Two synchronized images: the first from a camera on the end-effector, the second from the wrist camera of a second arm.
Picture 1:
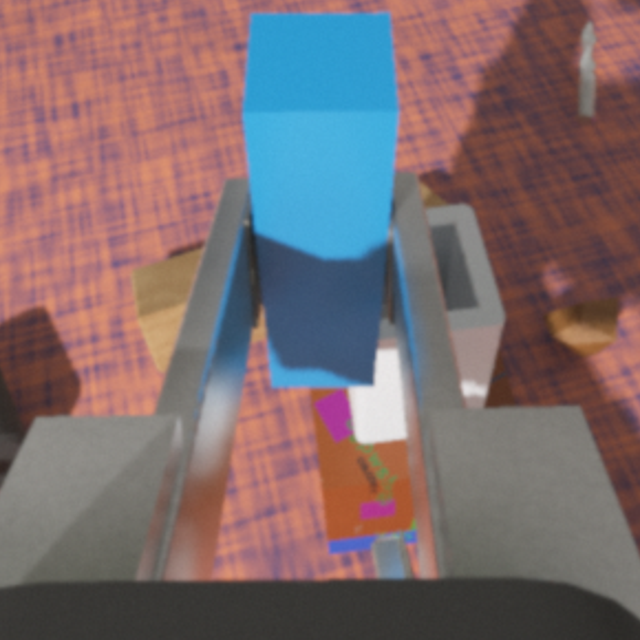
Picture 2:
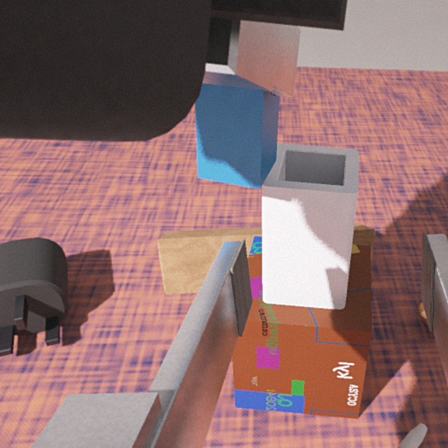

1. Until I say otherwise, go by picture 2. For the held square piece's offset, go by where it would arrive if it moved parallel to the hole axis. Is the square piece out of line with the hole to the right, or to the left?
left

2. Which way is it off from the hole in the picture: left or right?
Left

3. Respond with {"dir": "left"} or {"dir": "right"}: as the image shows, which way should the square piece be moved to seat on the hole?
{"dir": "right"}

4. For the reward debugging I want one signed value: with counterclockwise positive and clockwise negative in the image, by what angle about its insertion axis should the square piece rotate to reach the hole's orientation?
6.7°

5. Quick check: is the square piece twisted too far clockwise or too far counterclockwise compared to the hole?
clockwise

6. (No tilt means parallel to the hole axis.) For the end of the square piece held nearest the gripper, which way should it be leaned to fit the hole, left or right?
left

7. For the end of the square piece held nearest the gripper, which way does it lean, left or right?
right

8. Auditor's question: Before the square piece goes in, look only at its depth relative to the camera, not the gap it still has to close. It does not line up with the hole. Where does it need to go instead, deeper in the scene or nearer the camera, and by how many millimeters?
Deeper in the scene, 18.1 mm
